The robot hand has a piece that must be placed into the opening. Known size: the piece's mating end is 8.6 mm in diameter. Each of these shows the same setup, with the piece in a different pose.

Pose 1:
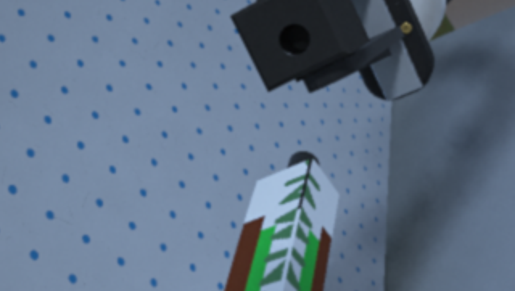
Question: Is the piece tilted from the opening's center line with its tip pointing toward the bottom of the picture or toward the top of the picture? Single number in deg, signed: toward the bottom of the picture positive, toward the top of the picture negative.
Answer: -21

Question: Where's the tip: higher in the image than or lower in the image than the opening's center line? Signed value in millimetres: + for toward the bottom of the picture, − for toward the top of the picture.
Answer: 33.9

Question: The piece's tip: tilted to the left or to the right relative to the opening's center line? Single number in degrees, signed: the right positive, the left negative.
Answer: -3
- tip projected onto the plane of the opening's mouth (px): (312, 153)

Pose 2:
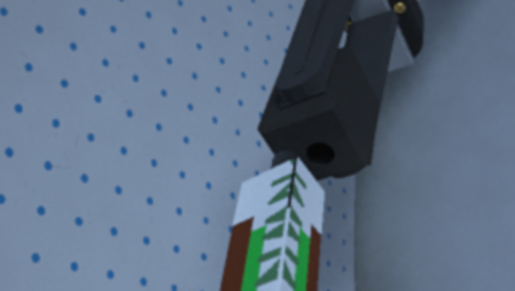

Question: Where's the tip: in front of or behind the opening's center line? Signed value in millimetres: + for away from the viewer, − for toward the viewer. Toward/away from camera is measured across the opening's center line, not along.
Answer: -6.5

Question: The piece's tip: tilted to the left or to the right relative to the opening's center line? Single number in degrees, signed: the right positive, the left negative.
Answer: -4
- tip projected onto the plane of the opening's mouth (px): (296, 131)

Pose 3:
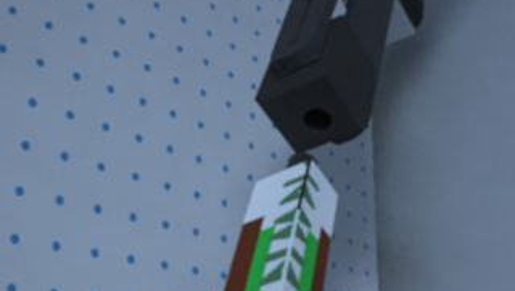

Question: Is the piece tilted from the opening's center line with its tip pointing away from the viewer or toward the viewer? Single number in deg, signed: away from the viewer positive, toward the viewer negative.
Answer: 3

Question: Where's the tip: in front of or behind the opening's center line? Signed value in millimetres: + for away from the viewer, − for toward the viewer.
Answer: -3.3
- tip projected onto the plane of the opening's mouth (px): (315, 111)

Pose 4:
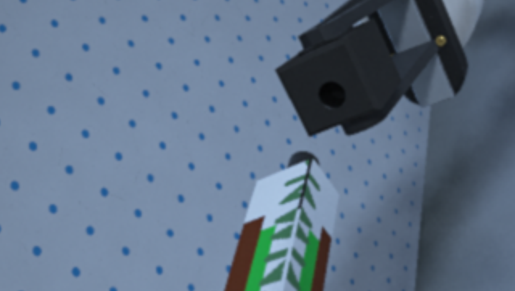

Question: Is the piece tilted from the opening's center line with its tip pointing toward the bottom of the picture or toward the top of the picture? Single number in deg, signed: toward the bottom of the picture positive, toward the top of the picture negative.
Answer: -15

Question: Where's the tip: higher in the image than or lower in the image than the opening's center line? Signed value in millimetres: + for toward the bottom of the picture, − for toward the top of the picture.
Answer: 10.6

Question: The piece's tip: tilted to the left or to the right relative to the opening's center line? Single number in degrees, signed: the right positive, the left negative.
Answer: -7
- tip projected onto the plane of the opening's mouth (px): (334, 126)

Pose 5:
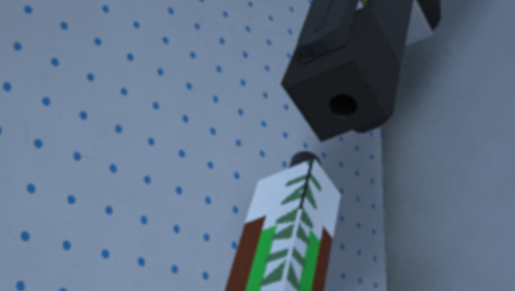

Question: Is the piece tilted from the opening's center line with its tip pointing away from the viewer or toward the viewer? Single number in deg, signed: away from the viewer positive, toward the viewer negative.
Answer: 0

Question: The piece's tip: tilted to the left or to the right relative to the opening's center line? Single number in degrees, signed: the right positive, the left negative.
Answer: 0
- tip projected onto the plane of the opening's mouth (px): (321, 105)

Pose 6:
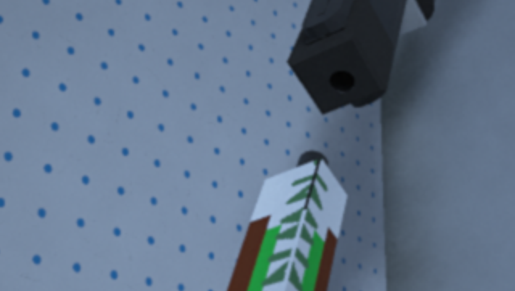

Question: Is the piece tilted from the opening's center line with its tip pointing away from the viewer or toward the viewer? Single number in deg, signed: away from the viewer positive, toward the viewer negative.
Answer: -1

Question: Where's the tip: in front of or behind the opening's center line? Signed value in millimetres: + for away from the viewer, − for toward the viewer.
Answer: -5.8

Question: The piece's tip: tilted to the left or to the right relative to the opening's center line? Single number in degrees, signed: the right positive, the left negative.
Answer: 2
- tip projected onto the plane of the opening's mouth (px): (339, 66)
